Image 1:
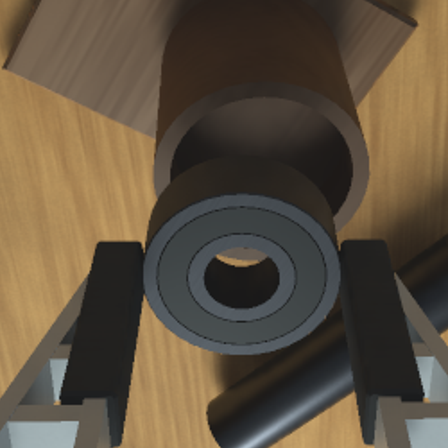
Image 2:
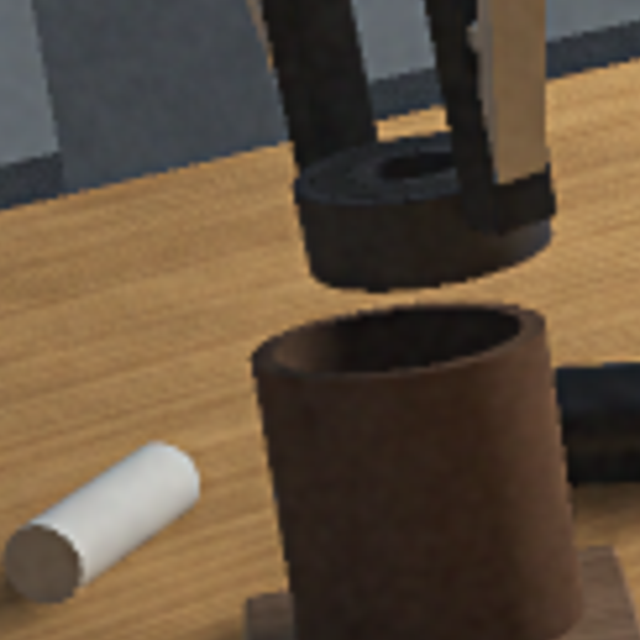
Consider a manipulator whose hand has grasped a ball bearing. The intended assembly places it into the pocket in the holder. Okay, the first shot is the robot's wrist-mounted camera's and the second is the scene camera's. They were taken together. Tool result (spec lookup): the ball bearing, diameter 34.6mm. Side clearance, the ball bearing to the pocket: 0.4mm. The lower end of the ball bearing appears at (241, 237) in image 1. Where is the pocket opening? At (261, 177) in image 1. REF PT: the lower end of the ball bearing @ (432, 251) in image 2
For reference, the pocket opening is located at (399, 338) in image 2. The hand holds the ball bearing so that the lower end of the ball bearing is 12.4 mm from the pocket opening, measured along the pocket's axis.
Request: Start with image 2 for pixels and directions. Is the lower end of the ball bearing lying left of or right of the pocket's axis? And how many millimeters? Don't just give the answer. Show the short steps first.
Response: Leading end at (432, 251), pocket at (399, 338)
Gap along the axis ≈ 12.4 mm
Pushed straight in, it lands at (444, 335)
Its miss has a component of 45.2 px right
Scale that way ≈ 7.07 px/mm
Offset = 45.2 / 7.07 = 6.4 mm
Final answer: right, 6.4 mm
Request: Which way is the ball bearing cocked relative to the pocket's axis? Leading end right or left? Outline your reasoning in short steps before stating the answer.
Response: Leading end at (432, 251)
10 mm back along its center line: (418, 184)
If it were straight, that would be at (421, 183)
The difference has a component of 3.2 px left
At about 7.19 px/mm, that's 3.2 / 7.19 = 0.4 mm
Its tail end leans asin(0.4 / 10) = 2° that way, so its leading end points right
Final answer: right
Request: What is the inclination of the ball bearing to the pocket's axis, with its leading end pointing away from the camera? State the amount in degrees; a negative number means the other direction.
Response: 4
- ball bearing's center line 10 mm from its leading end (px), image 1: (241, 269)
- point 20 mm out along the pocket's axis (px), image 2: (378, 203)
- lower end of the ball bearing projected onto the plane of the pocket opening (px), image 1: (239, 197)
